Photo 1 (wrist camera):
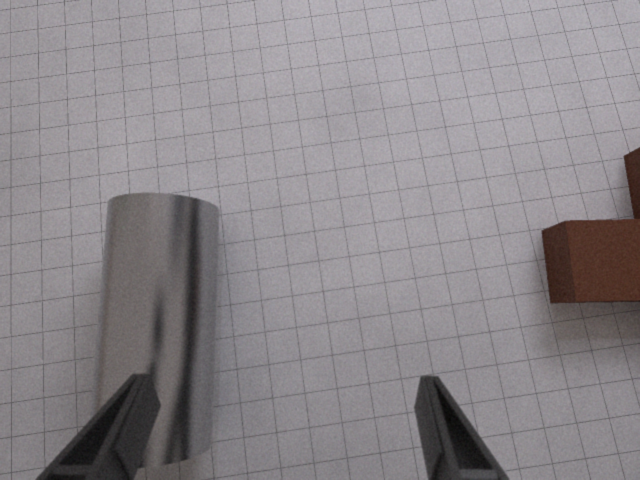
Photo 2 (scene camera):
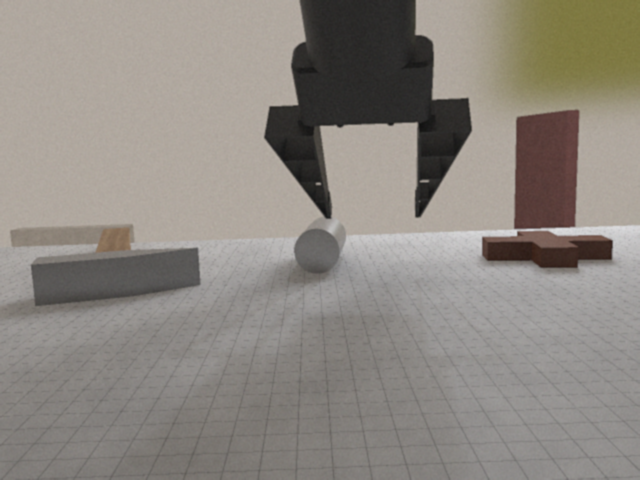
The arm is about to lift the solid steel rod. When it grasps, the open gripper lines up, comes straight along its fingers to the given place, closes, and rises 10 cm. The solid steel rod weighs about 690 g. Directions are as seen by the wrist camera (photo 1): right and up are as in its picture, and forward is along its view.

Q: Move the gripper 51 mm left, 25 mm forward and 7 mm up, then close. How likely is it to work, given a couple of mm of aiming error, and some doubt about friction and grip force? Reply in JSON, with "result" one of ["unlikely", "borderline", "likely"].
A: {"result": "likely"}

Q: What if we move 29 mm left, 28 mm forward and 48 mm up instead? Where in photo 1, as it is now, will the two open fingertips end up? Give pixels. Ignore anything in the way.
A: (101, 216) and (309, 217)

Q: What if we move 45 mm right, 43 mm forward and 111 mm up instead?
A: (324, 47) and (512, 47)

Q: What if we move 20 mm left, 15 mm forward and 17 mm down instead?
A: (110, 429) and (339, 431)
